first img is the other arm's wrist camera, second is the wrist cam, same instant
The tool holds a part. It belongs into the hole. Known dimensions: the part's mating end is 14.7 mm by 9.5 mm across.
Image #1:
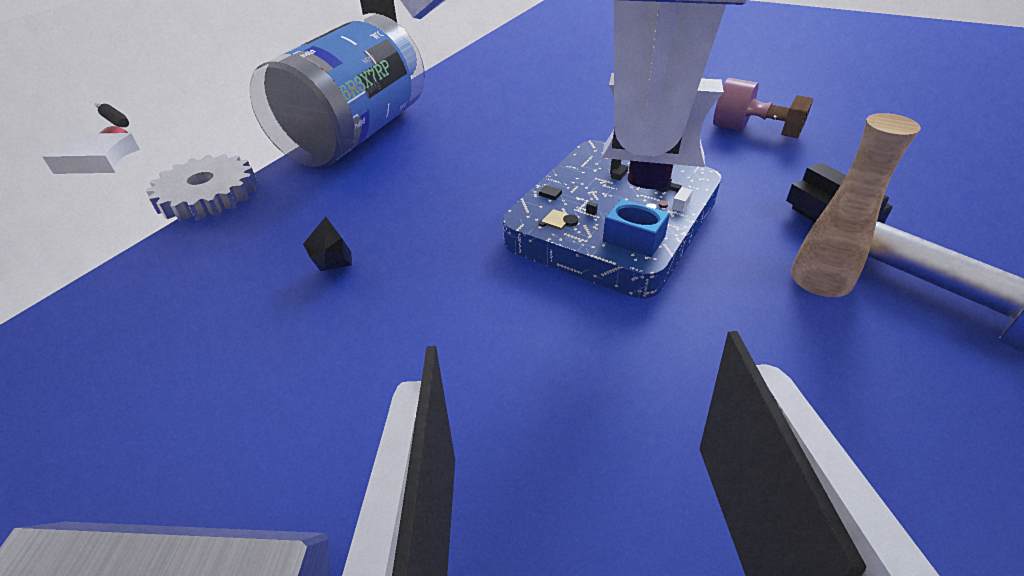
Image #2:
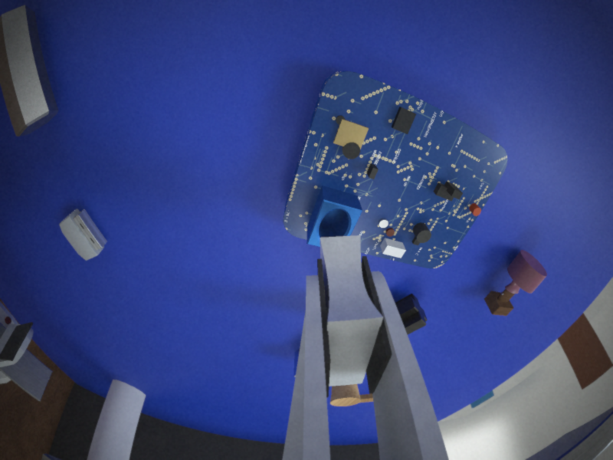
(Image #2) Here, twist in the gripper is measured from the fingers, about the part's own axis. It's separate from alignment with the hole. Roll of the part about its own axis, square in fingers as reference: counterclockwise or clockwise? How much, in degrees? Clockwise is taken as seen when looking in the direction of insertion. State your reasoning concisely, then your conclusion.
Across its tip, its midline runs from (321, 259) to (348, 257)
Square in the fingers, that would run from (321, 259) to (348, 257)
So it's rolled about 0°
Final answer: 0°
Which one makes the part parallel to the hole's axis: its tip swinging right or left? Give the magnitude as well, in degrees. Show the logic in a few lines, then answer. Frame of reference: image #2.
Tip at (335, 258)
30 mm back along its center line: (346, 340)
If it were straight, that would be at (343, 339)
The difference has a component of 2.9 px right
At about 4.13 px/mm, that's 2.9 / 4.13 = 0.7 mm
Its back end leans asin(0.7 / 30) = 1° that way, so its tip points left
Final answer: 1° right
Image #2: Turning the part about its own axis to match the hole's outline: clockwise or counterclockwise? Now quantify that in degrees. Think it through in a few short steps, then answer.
Across its tip, its midline runs from (321, 259) to (348, 257)
Matched to the hole, that would run from (321, 256) to (347, 261)
So it's rolled about 19° counterclockwise
Final answer: 19° clockwise
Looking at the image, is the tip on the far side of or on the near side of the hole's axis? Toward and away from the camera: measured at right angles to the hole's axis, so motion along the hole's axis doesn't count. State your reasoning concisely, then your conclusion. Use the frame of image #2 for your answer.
Image #2: tip at (335, 258), hole at (333, 228)
Image #1: tip at (648, 182), hole at (637, 214)
Let g be the gap along the axis, d the offset away from image #2's camera, and s the offset to the right in image #2
s ≈ -0.9 mm
In image #2 it looks 9.7 mm out along the axis: 0.57 g + 0.82 d + 0.01 s = 9.7
In image #1 it looks 11.6 mm out along the axis: 0.83 g + 0.08 d + 0.56 s = 11.6
Solving: g = 14.4 mm, d = 1.8 mm
Final answer: Far side
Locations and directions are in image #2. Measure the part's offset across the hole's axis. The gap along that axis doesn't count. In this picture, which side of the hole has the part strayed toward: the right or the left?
It has strayed toward the left.
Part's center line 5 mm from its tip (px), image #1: (650, 169)
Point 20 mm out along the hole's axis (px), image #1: (644, 167)
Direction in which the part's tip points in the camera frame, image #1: [0.02, 0.76, 0.65]
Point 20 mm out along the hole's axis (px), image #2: (338, 266)
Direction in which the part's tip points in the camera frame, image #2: [-0.02, -0.58, 0.81]
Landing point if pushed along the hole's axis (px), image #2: (331, 232)
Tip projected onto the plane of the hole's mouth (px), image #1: (642, 216)
